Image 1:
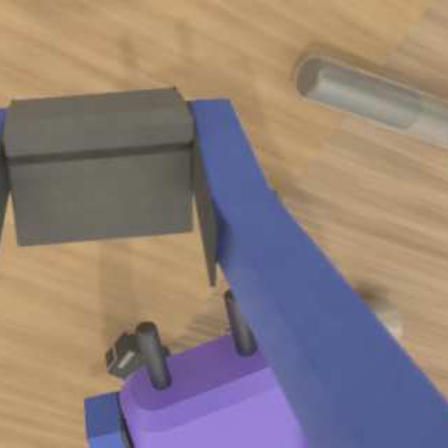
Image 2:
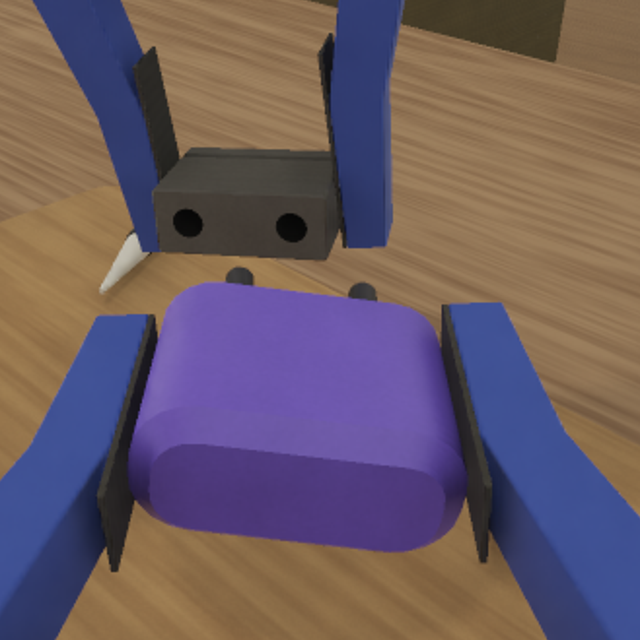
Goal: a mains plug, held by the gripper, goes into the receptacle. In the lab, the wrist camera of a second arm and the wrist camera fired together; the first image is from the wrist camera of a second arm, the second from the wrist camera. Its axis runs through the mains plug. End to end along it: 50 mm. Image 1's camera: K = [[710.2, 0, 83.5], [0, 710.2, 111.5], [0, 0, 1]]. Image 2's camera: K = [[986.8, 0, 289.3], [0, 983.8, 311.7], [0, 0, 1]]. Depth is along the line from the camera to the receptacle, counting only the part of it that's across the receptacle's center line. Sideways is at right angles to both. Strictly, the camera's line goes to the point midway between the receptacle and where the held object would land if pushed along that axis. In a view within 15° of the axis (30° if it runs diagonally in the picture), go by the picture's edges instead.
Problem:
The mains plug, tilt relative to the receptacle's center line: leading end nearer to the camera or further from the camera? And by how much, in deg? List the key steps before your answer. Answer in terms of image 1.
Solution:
Leading end at (189, 310)
30 mm back along its center line: (217, 413)
If it were straight, that would be at (190, 419)
The difference has a component of 3.6 px further from the camera
At about 3.77 px/mm, that's 3.6 / 3.77 = 1.0 mm
Its tail end leans asin(1.0 / 30) = 2° that way, so its leading end points nearer to the camera
Answer: 2° nearer

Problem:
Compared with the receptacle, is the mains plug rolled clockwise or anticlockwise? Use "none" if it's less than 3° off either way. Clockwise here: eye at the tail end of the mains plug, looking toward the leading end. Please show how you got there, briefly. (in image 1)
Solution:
Across its leading end, its midline runs from (135, 331) to (243, 289)
Matched to the receptacle, that would run from (133, 323) to (246, 296)
So it's rolled about 10° clockwise
Answer: clockwise

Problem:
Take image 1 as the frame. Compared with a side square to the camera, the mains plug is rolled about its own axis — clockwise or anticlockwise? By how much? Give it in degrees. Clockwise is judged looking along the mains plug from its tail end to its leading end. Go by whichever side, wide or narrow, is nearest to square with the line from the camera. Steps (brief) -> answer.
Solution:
Across its leading end, its midline runs from (135, 331) to (243, 289)
Square to the camera, that would run from (133, 323) to (247, 296)
So it's rolled about 11° clockwise
Answer: 11° clockwise

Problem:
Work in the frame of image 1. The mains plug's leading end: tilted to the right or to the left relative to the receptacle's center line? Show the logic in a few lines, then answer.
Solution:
Leading end at (189, 310)
30 mm back along its center line: (217, 413)
If it were straight, that would be at (190, 419)
The difference has a component of 27.0 px to the right
At about 4.66 px/mm, that's 27.0 / 4.66 = 5.8 mm
Its tail end leans asin(5.8 / 30) = 11° that way, so its leading end points to the left
Answer: left

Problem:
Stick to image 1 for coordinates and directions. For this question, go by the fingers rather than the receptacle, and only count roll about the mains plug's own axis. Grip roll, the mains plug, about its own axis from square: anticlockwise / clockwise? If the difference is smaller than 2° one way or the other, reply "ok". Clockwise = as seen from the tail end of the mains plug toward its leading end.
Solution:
clockwise
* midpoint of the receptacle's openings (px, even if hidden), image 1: (103, 221)
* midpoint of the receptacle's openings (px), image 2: (239, 225)
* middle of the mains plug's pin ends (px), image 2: (301, 285)
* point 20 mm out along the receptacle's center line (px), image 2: (206, 276)
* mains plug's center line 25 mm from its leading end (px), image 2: (299, 374)
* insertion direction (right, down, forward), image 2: [0.21, -0.48, 0.85]
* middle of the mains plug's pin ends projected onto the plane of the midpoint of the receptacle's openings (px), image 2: (327, 226)
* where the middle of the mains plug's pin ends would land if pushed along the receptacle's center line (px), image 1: (189, 215)
